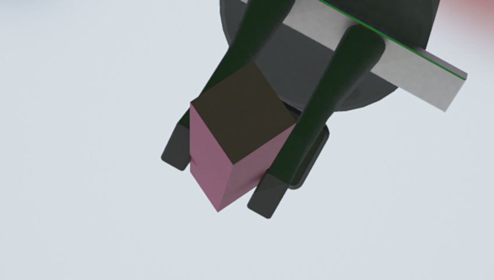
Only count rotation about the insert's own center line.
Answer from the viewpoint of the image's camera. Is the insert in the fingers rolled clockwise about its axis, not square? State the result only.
Yes
